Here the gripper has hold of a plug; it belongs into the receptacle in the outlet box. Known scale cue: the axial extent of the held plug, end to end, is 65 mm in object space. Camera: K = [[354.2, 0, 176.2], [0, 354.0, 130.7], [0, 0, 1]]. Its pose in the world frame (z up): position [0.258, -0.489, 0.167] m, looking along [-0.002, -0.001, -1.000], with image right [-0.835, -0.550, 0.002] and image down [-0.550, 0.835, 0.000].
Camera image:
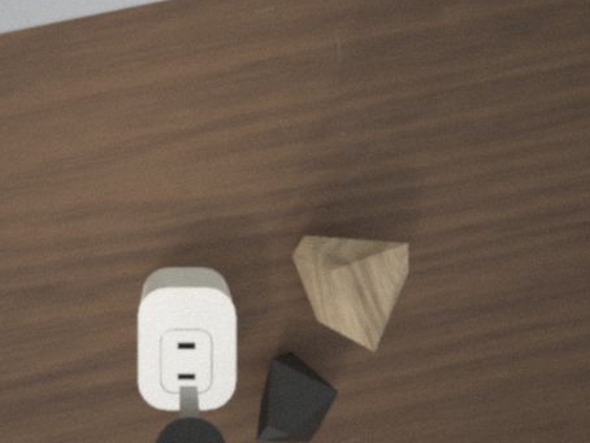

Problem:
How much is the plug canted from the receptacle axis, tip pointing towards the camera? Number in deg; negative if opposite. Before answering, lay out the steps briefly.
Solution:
If it were straight, the plug would be seen about 38° from end-on
It's seen about 38° from end-on
Its tail end leans 38 - 38 = 0°
Final answer: 0
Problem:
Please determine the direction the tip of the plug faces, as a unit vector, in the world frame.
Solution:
[0.00, 0.00, -1.00]
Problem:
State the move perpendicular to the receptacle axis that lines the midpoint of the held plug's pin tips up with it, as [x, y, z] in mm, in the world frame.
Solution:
[-0.4, 0.4, 0.0]
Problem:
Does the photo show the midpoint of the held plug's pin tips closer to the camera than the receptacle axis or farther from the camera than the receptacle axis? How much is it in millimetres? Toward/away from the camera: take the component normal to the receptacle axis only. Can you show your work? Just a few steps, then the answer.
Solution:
Tip at [188, 405], receptacle at [186, 361]
Gap along the axis ≈ 24.2 mm
Pushed straight in, it lands at [186, 359]
Its miss has a component of 1.4 px closer to the camera
Scale that way ≈ 2.43 px/mm
Offset = 1.4 / 2.43 = 0.6 mm
Final answer: closer, 0.6 mm
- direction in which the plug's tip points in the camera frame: [0.00, 0.00, 1.00]
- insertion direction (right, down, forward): [0.00, 0.00, 1.00]
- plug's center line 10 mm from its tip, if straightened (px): [189, 429]
